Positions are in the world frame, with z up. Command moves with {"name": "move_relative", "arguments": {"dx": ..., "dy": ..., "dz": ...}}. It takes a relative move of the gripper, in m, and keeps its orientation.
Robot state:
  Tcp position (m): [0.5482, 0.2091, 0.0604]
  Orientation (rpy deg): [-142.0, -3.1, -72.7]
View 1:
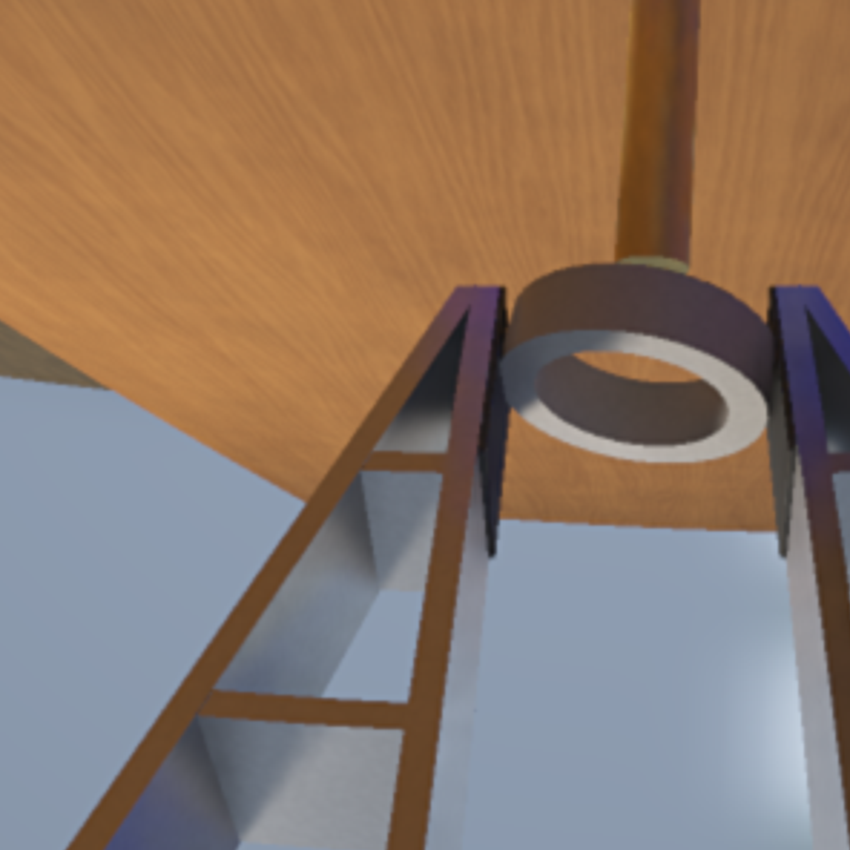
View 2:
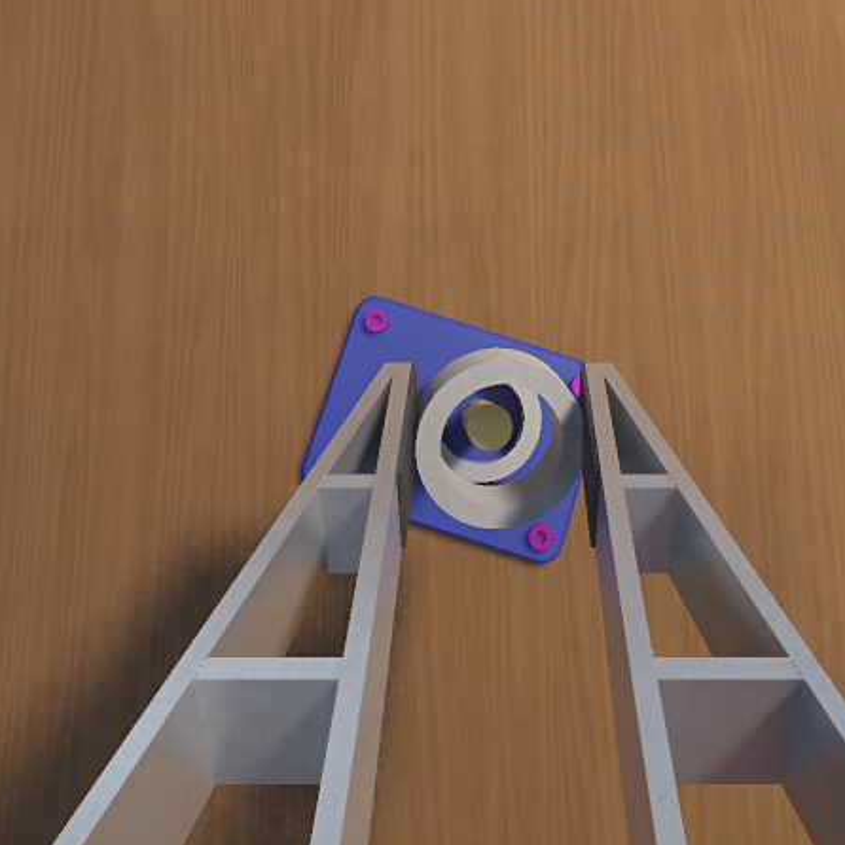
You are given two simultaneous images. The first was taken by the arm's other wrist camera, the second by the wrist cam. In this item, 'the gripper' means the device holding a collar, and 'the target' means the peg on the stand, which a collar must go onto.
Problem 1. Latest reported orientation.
[-142.0, -3.1, -72.7]
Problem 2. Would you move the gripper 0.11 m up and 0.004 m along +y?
{"name": "move_relative", "arguments": {"dx": 0.0000, "dy": 0.0040, "dz": 0.1100}}
